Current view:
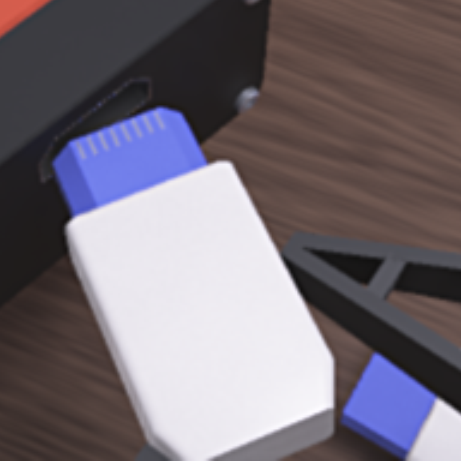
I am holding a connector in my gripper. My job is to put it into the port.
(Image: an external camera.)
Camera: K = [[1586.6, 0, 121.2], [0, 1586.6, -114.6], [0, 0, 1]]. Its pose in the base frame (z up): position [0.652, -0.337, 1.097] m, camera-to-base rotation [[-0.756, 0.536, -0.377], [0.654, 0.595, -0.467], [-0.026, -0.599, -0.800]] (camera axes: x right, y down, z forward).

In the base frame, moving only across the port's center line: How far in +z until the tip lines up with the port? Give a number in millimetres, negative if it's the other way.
-1.2
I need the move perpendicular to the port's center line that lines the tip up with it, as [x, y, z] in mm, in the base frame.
[0.4, 0.0, -1.2]
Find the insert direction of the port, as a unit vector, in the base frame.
[0.00, -1.00, 0.00]
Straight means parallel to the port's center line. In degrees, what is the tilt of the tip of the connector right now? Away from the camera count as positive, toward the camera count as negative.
+12.2°
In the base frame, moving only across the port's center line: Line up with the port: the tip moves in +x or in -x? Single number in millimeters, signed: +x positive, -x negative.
0.4
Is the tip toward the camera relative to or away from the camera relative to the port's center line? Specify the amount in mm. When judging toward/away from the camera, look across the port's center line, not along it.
Toward, 1.1 mm
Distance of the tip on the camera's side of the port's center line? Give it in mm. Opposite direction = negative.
1.1
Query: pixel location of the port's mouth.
[95, 124]
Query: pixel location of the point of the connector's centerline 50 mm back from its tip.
[249, 421]
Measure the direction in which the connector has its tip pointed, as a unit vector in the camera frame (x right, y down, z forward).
[-0.36, -0.67, 0.65]
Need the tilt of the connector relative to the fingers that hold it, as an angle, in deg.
33.9 degrees
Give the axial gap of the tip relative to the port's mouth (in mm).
4.9 mm
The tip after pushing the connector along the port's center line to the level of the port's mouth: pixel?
[97, 119]
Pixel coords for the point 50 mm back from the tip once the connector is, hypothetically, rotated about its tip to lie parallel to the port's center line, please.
[345, 373]
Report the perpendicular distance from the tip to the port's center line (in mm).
1.3 mm
